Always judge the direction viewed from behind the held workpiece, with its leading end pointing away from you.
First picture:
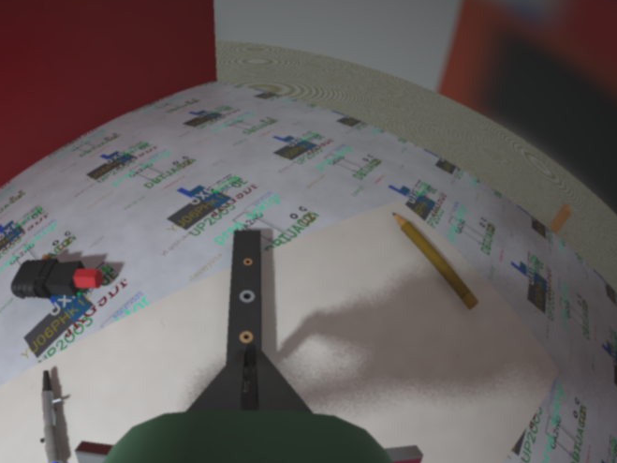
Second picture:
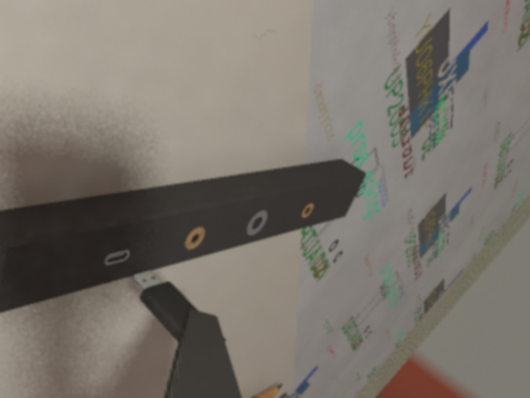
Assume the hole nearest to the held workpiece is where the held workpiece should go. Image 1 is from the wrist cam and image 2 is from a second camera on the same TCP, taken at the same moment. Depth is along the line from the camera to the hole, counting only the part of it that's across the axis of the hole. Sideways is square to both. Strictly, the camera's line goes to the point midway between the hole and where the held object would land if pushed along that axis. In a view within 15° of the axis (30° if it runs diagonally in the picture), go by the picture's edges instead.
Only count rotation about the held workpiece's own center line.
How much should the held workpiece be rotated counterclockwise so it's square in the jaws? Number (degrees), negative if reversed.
0.0
